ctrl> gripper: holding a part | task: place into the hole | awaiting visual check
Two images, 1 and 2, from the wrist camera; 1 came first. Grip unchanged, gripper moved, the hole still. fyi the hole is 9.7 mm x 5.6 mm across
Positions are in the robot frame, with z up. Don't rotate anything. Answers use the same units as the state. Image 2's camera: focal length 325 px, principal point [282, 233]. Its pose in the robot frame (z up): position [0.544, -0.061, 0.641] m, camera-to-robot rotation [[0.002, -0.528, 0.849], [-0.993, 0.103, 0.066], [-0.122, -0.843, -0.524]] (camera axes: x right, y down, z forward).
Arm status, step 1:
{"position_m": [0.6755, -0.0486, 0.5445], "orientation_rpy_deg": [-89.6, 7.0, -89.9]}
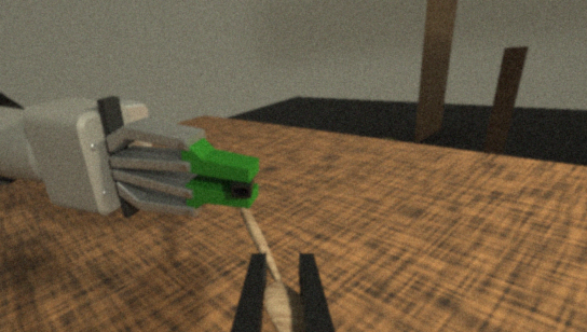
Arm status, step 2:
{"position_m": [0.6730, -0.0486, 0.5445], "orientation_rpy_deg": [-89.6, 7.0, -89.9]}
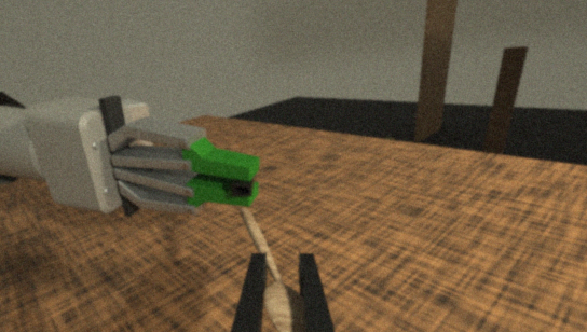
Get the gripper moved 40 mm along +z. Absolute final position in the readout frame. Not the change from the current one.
[0.6730, -0.0486, 0.5845]
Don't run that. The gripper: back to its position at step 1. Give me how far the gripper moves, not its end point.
[0.0025, 0.0000, 0.0000]
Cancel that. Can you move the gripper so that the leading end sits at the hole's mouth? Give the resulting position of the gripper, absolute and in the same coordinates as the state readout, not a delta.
[0.6863, -0.0470, 0.5521]
